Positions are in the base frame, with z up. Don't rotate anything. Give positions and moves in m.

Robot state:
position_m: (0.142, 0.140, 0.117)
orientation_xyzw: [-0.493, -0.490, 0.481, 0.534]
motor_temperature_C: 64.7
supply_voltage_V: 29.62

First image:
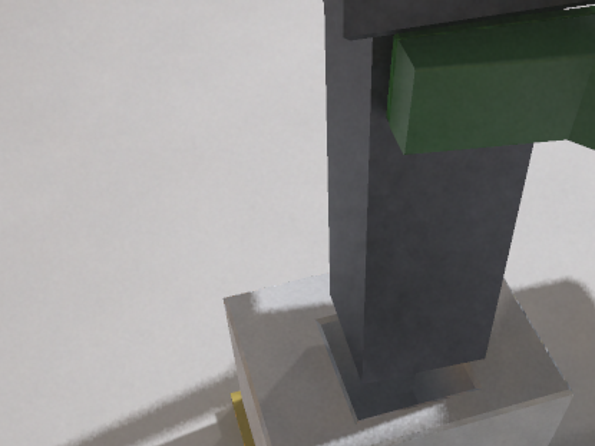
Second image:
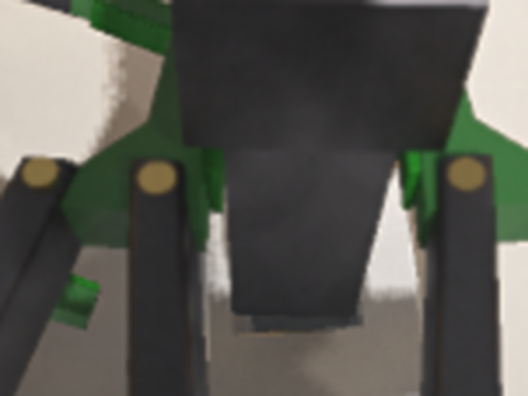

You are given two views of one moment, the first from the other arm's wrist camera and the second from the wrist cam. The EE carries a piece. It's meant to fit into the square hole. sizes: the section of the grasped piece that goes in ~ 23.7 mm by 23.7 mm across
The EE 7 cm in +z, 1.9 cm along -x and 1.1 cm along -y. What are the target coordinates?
(0.123, 0.129, 0.187)
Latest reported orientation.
[-0.493, -0.490, 0.481, 0.534]
